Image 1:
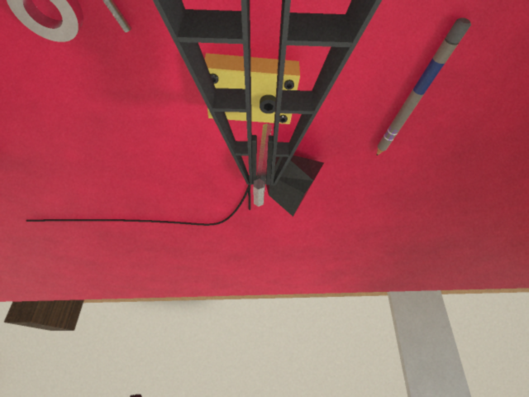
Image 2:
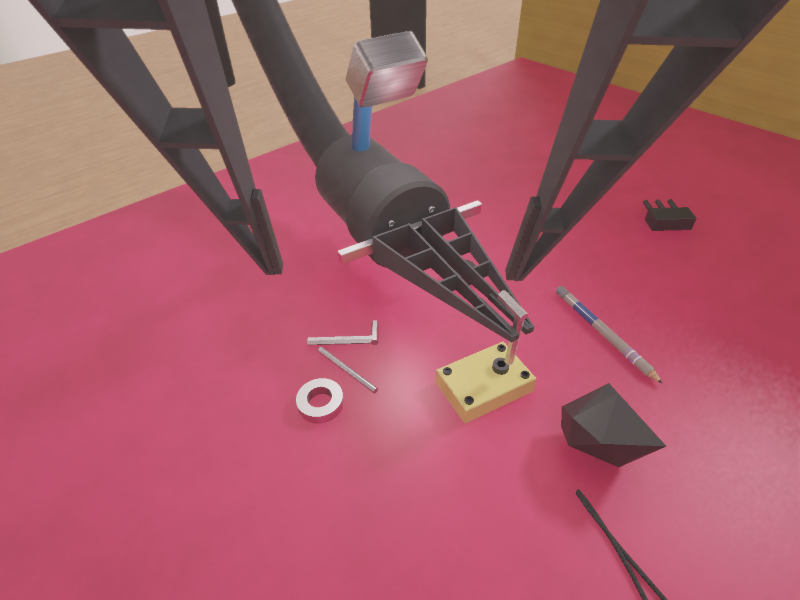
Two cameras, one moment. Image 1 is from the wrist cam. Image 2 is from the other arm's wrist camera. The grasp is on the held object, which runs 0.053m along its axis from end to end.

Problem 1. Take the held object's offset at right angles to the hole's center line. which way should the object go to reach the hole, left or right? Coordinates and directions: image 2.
left
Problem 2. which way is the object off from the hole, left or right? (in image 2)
right
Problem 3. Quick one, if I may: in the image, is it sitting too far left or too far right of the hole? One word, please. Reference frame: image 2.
right
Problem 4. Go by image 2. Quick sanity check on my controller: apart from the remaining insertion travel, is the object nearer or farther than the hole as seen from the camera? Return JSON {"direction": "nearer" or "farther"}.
{"direction": "nearer"}
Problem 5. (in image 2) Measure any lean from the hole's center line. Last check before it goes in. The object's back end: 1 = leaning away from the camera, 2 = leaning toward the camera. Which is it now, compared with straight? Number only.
2
